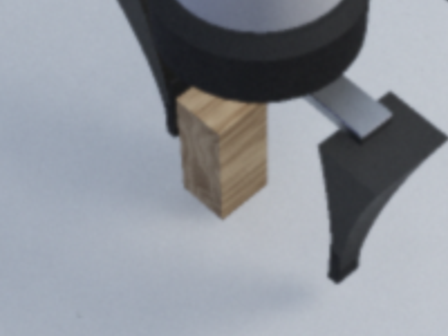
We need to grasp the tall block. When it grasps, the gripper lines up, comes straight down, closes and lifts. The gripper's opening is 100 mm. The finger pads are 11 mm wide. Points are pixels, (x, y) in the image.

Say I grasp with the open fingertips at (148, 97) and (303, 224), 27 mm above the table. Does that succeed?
Yes.
